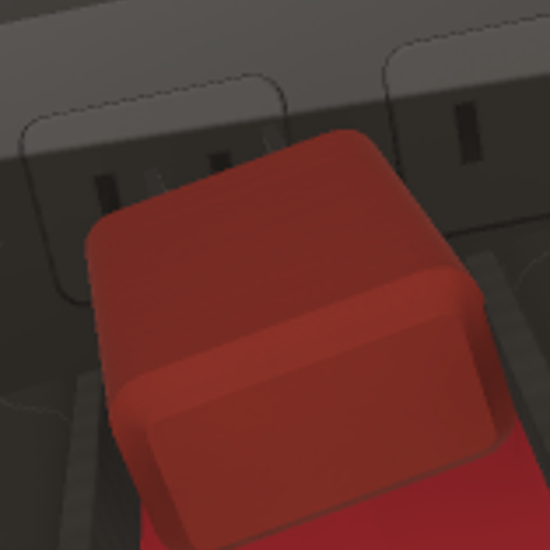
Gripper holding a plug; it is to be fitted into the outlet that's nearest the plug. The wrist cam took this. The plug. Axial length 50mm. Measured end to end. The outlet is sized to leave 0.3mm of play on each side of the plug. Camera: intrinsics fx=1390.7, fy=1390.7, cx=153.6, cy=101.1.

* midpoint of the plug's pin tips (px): (217, 172)
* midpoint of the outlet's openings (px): (167, 194)
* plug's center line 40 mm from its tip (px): (296, 366)
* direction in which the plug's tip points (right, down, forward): [-0.11, -0.32, 0.94]
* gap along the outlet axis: 7.1 mm
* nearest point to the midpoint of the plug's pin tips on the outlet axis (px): (168, 222)
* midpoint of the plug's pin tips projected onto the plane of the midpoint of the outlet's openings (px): (213, 146)
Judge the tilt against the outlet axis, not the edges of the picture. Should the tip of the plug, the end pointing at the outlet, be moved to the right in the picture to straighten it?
Yes
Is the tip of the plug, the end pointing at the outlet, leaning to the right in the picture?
No
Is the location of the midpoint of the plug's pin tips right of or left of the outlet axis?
right
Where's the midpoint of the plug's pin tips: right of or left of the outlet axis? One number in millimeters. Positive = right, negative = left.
+5.5
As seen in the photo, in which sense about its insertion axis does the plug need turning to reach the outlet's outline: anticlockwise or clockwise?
clockwise
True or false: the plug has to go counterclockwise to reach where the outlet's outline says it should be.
False.
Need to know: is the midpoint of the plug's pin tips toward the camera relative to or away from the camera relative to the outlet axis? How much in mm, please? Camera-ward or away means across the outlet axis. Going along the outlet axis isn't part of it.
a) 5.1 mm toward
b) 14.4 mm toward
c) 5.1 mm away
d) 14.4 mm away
a
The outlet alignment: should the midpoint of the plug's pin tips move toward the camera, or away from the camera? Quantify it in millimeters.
away, 5.1 mm
